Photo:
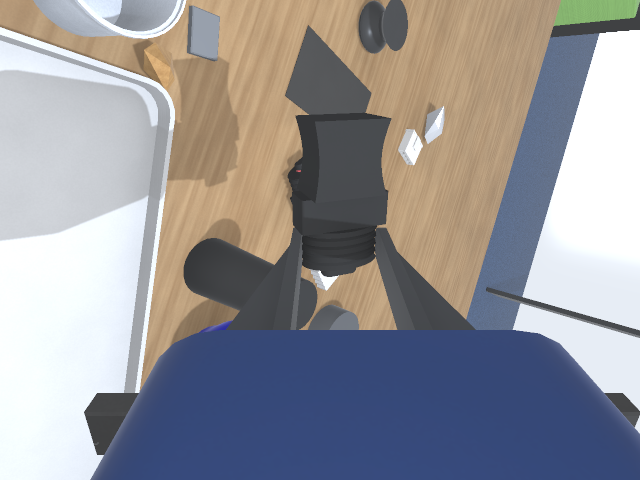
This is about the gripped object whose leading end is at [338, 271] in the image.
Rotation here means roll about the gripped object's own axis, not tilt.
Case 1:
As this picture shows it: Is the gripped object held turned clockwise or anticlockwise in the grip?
Anticlockwise
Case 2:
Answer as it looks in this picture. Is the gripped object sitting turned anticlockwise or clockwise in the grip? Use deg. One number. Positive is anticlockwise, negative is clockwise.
20.8
